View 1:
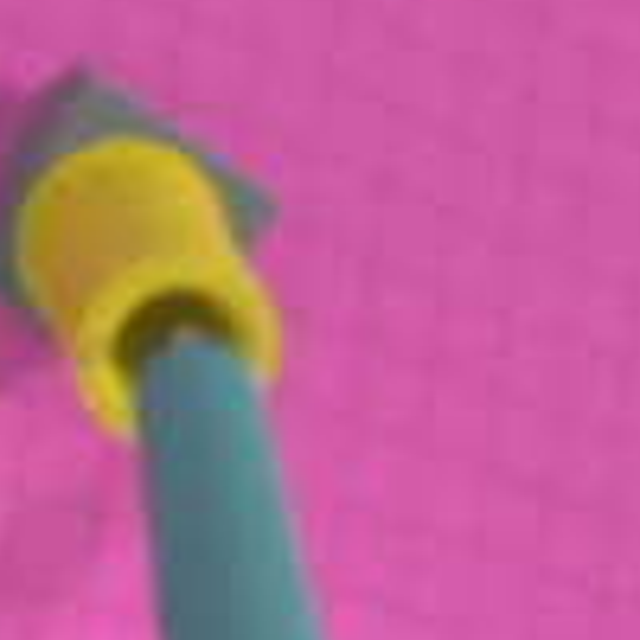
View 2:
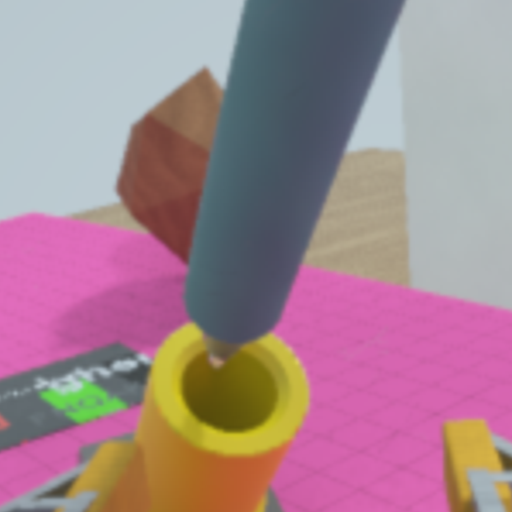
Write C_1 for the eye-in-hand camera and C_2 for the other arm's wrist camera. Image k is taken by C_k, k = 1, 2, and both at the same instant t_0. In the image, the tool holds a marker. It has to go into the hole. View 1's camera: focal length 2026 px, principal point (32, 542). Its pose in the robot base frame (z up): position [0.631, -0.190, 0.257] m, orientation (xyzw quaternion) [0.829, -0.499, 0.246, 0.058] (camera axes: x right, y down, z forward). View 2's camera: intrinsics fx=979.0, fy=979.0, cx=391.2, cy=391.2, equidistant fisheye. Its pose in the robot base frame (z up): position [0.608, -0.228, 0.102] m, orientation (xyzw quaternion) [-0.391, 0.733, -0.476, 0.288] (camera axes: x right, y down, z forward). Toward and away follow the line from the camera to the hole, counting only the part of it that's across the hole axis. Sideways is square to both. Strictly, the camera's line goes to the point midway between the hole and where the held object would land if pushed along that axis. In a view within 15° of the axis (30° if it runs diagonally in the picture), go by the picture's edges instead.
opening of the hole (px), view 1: (176, 355)
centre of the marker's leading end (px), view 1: (183, 334)
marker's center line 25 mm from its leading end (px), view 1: (198, 417)
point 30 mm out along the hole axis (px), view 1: (226, 455)
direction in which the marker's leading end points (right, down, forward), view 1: [0.00, -0.47, 0.89]
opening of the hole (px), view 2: (231, 383)
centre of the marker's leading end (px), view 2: (216, 361)
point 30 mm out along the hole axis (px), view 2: (275, 272)
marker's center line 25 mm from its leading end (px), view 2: (238, 282)
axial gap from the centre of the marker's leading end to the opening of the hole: 2.6 mm
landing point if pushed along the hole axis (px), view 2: (213, 370)
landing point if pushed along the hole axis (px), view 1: (179, 327)

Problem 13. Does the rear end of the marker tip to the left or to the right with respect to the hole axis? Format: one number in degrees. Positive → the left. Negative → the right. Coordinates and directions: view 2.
2

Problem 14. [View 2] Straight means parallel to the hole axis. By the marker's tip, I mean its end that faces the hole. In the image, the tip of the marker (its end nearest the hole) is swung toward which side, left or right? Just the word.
right

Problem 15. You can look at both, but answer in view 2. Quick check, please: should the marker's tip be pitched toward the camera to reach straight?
Yes

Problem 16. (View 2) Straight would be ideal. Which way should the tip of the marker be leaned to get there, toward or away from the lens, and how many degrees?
Toward the lens, 7°

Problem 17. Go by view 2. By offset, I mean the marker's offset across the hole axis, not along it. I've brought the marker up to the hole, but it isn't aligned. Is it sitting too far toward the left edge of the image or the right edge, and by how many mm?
The left edge, 3.5 mm

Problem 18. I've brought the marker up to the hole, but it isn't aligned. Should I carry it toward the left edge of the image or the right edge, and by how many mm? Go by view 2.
The right edge, 3.5 mm

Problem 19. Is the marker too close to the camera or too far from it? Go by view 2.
Too far

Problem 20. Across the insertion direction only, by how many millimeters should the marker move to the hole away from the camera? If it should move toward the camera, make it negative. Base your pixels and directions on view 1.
+3.2 mm
